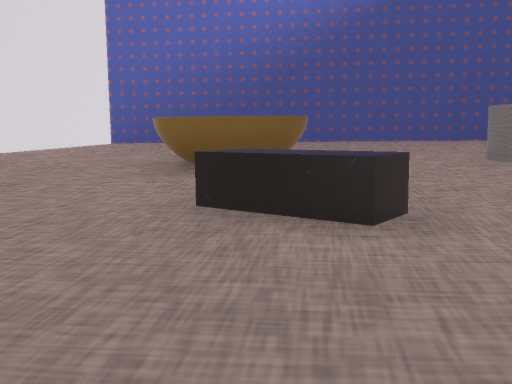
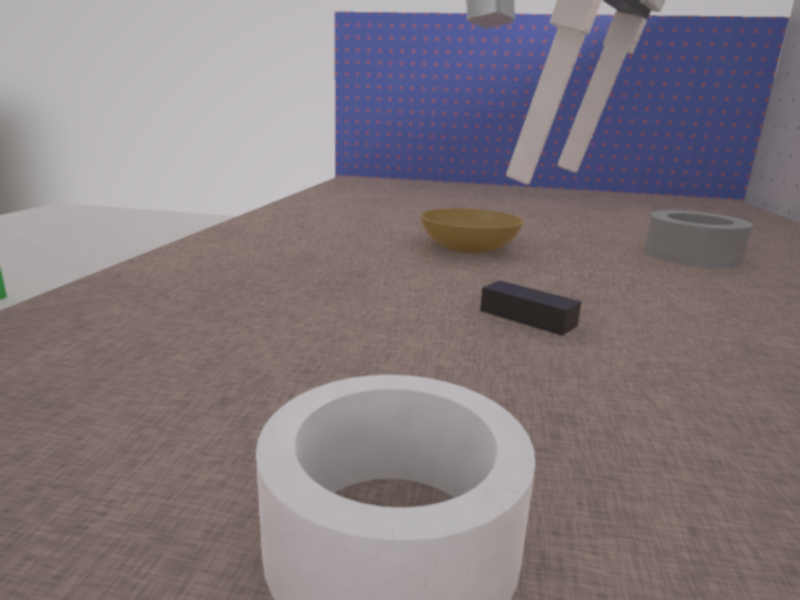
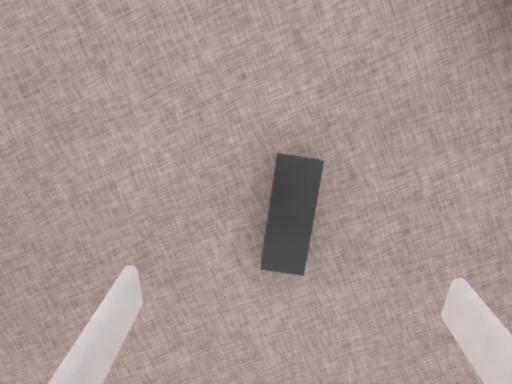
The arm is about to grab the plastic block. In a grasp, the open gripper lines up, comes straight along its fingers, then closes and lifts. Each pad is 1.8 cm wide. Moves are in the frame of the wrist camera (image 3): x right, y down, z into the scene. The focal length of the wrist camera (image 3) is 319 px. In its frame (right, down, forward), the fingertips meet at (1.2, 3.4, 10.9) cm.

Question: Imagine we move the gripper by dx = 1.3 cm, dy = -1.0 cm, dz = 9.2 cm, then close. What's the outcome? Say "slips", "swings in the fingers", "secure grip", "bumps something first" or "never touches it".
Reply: never touches it

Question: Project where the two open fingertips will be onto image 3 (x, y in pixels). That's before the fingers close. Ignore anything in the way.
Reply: (213, 226) and (377, 231)
